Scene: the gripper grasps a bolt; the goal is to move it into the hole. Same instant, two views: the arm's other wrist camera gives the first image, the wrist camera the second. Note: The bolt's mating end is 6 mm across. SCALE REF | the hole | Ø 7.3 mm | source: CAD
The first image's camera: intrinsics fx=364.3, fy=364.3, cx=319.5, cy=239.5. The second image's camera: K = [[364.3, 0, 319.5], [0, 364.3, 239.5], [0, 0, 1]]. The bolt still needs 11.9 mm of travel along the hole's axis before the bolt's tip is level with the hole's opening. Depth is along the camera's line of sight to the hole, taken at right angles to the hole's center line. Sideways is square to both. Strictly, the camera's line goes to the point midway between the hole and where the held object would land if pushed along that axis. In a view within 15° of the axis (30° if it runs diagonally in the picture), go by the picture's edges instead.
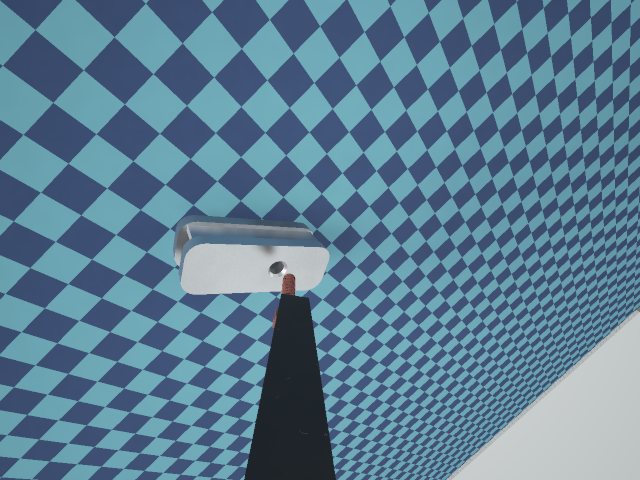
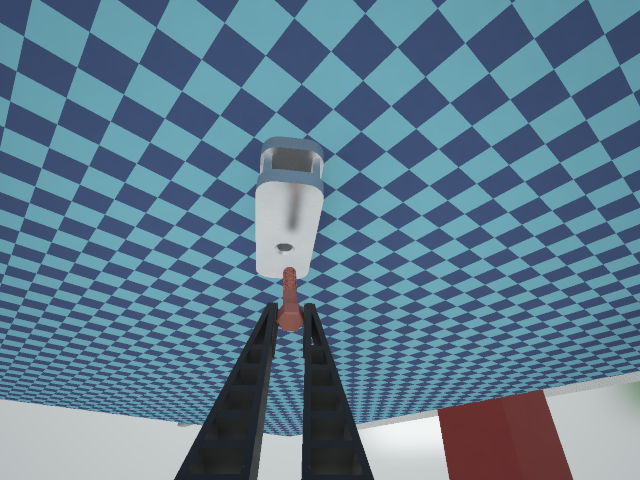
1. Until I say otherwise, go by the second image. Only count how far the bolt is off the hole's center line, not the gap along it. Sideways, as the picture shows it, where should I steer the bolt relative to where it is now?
Further left

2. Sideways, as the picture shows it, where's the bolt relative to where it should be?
Too far right

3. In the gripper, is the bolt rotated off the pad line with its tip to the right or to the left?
Left

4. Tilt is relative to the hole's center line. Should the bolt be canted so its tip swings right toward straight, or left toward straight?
Right

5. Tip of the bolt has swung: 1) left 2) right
1

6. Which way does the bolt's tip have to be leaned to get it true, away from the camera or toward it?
Toward

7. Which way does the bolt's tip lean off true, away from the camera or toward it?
Away

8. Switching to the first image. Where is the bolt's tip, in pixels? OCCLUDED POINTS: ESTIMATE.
x=289, y=278

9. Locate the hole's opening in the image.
x=277, y=269

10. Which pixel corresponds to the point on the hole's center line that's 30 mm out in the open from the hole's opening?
x=302, y=309

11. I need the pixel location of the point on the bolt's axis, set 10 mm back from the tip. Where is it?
x=288, y=290

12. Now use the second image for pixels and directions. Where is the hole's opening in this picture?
x=284, y=249

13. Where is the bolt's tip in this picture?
x=289, y=271

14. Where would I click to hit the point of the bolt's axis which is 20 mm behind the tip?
x=290, y=299

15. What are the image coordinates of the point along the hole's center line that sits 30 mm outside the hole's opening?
x=280, y=307

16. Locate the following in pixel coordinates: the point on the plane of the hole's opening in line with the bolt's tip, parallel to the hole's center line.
x=290, y=250

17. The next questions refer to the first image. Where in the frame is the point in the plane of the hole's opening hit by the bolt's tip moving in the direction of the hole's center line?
x=280, y=264
